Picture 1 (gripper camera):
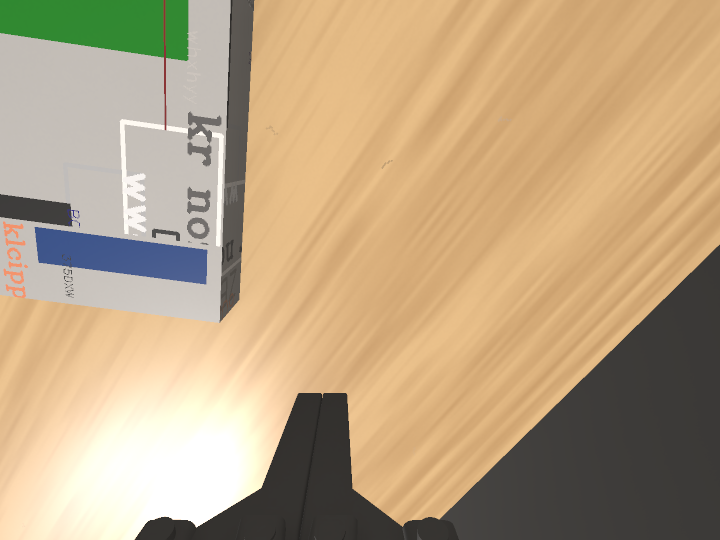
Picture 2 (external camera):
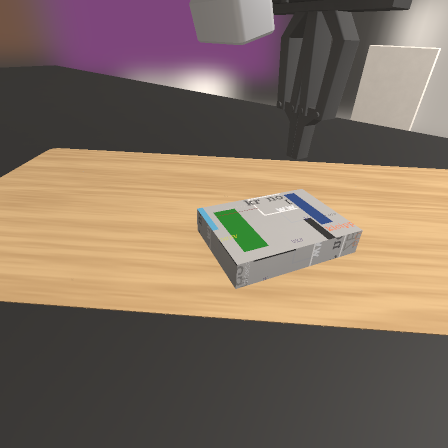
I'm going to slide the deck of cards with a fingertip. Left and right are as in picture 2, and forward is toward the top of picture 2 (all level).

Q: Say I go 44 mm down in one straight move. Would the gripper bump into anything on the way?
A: Yes
